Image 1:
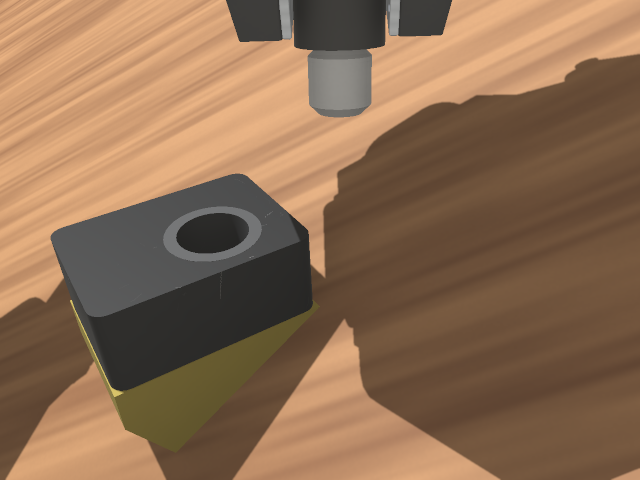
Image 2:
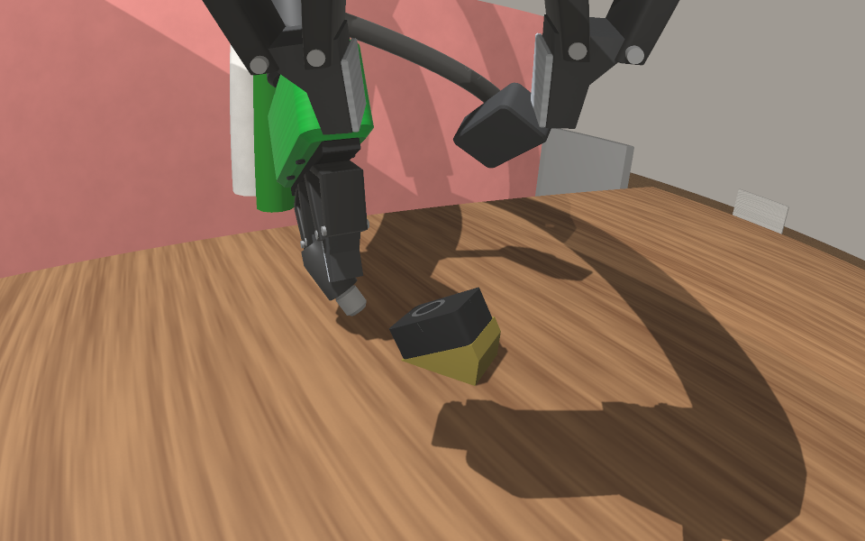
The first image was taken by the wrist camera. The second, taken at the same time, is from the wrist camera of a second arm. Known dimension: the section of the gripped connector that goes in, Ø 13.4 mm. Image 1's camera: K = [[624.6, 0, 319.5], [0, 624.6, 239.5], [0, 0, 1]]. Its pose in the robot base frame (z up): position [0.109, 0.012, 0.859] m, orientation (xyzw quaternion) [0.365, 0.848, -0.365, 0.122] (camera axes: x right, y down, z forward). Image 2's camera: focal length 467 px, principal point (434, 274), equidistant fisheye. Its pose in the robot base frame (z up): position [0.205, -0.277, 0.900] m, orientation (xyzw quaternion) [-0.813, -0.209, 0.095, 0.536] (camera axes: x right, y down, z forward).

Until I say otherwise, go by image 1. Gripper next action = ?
Swing the gripped connector's rear end 11 degrees nearer to the camera, pivoting on its tip. Shift the gripped connector 27.8 mm to the left and 24.7 mm nearer to the camera. Then slide it straight in.

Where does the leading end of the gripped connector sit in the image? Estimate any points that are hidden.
(340, 112)

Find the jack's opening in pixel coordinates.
(212, 232)

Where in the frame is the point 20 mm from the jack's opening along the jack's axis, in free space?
(197, 137)

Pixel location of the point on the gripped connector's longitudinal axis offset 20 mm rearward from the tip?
(339, 14)

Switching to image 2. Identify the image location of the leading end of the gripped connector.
(358, 310)

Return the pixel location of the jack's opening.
(428, 308)

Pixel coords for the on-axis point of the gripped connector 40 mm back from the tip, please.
(314, 251)

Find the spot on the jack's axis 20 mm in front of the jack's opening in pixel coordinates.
(412, 273)

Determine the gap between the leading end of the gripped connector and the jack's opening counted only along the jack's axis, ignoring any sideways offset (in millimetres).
11.9 mm

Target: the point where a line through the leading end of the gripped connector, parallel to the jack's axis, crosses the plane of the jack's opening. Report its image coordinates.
(368, 330)

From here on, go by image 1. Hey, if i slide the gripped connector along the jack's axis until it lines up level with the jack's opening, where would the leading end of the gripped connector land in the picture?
(341, 161)
